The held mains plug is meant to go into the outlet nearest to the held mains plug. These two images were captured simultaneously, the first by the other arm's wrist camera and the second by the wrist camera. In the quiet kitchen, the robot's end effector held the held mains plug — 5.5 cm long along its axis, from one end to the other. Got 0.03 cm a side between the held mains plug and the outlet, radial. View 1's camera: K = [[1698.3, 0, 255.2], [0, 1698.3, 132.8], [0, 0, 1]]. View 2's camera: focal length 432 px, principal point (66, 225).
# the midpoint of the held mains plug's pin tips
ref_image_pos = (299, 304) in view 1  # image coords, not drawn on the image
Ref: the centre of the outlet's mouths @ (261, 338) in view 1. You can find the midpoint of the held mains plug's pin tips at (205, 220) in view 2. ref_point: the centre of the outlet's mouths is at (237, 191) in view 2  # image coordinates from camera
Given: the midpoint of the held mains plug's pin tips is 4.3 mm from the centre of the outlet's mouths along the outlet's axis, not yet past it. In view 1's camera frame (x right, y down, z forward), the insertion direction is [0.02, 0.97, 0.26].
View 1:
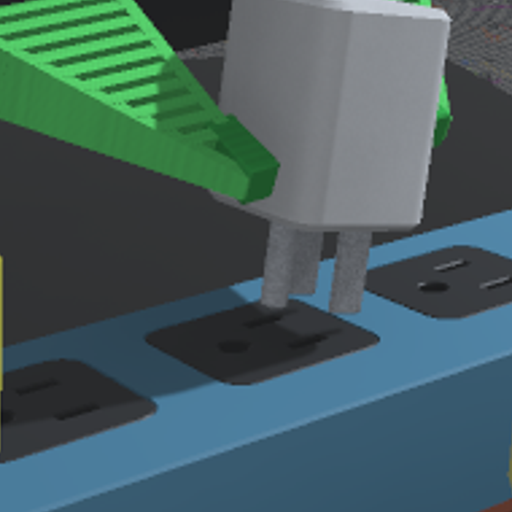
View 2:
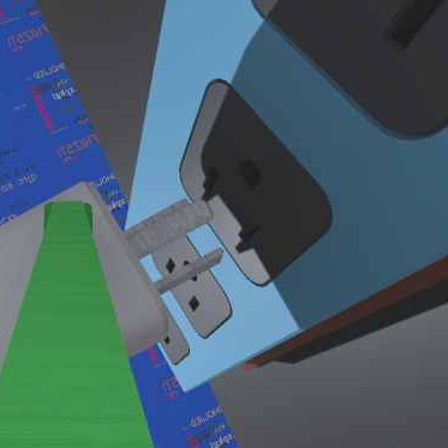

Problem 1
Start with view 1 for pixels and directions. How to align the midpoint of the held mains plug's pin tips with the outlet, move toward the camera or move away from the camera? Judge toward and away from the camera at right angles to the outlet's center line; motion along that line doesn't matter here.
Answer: toward
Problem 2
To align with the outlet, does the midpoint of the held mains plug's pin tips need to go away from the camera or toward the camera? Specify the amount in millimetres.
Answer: 5 mm toward
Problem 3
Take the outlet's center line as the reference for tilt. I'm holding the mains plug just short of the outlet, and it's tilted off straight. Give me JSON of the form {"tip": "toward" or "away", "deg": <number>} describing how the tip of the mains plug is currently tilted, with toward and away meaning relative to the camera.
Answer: {"tip": "toward", "deg": 7}
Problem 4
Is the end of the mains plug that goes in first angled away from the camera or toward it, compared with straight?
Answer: toward
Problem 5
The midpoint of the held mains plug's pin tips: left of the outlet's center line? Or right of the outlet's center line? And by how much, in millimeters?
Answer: 7 mm right
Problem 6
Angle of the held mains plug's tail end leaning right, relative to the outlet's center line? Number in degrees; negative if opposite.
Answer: 9
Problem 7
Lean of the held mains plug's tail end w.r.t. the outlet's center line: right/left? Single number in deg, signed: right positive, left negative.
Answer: 9
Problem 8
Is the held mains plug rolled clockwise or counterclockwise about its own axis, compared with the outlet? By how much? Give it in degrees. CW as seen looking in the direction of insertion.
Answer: 0 degrees
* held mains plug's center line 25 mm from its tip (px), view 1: (318, 166)
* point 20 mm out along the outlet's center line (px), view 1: (258, 229)
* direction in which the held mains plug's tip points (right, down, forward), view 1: [-0.13, 0.98, 0.13]
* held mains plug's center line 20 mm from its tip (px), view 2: (117, 268)
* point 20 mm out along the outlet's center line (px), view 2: (141, 234)
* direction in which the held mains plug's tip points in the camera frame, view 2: [0.88, -0.48, -0.02]
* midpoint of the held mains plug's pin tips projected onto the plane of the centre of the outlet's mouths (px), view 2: (223, 211)
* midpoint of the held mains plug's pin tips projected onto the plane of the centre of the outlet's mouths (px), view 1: (299, 327)
